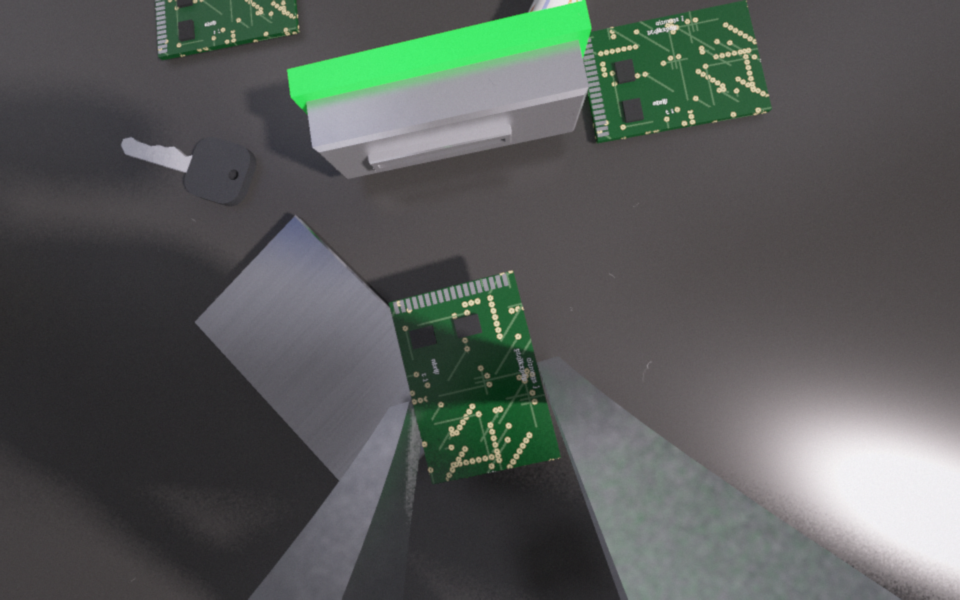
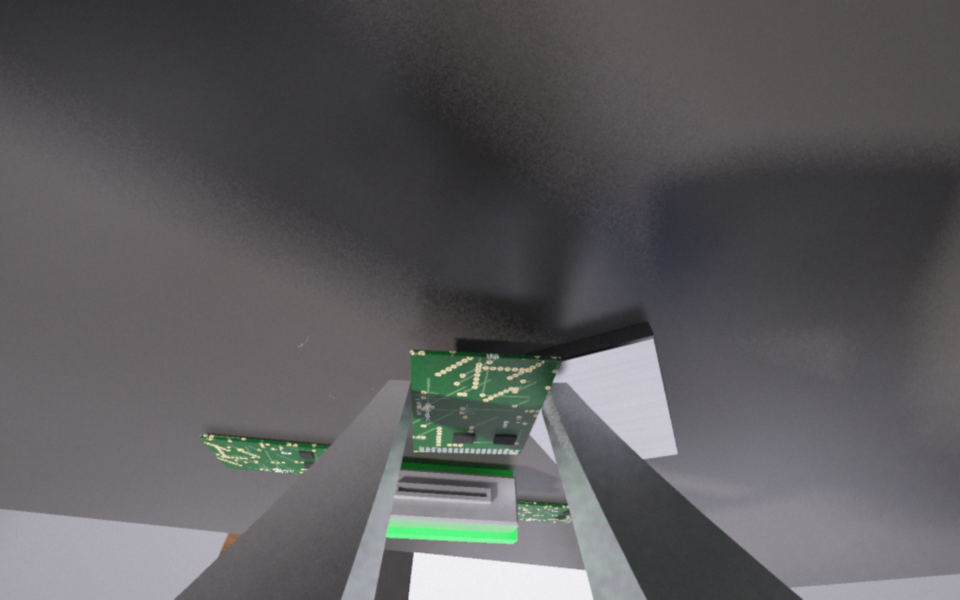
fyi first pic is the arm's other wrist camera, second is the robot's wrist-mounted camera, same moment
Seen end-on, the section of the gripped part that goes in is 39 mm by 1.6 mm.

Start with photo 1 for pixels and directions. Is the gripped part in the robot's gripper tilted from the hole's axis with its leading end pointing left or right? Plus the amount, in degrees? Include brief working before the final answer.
Leading end at [450, 286]
50 mm back along its center line: [490, 450]
If it were straight, that would be at [478, 455]
The difference has a component of 12.8 px right
At about 3.43 px/mm, that's 12.8 / 3.43 = 3.7 mm
Its rear end leans asin(3.7 / 50) = 4° that way, so its leading end points left
Answer: left, 4°
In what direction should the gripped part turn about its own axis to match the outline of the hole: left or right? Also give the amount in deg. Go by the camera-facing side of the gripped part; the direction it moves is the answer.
right, 1°
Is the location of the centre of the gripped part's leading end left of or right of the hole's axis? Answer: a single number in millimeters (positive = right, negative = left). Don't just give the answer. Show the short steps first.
Leading end at [450, 286], hole at [441, 153]
Gap along the axis ≈ 40.1 mm
Pushed straight in, it lands at [429, 161]
Its miss has a component of 13.2 px left
Scale that way ≈ 3.25 px/mm
Offset = 13.2 / 3.25 = 4.1 mm
Answer: -4.1
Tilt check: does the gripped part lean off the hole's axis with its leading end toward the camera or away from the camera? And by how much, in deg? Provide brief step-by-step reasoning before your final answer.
Leading end at [450, 286]
50 mm back along its center line: [490, 450]
If it were straight, that would be at [478, 455]
The difference has a component of 2.6 px away from the camera
At about 1.19 px/mm, that's 2.6 / 1.19 = 2.2 mm
Its rear end leans asin(2.2 / 50) = 3° that way, so its leading end points toward the camera
Answer: toward, 3°
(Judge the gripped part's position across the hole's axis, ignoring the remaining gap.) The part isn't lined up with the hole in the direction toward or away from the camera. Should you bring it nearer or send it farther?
Nearer
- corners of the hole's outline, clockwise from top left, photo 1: [377, 165], [505, 138], [505, 141], [379, 168]
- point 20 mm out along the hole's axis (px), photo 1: [452, 216]
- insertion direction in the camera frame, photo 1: [-0.17, -0.98, 0.09]
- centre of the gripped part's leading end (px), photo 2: [467, 451]
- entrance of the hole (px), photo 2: [443, 491]
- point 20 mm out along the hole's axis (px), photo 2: [448, 476]
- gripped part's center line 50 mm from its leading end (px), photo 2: [484, 369]
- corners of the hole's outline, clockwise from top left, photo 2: [398, 486], [487, 492], [487, 497], [397, 491]
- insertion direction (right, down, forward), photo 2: [-0.18, 0.69, 0.70]
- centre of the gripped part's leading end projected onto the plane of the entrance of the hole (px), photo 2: [453, 485]
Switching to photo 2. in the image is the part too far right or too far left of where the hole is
too far right
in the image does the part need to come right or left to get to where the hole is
left
